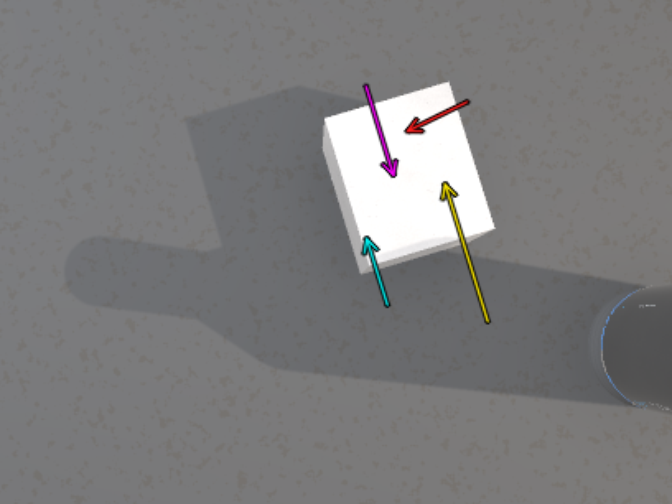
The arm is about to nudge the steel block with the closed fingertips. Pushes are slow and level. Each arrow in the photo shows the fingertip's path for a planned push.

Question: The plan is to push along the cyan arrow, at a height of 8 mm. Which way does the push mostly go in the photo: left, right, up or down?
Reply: up

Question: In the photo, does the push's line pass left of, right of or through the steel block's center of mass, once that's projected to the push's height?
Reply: Left of it

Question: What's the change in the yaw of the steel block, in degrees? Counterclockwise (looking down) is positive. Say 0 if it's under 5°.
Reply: -17
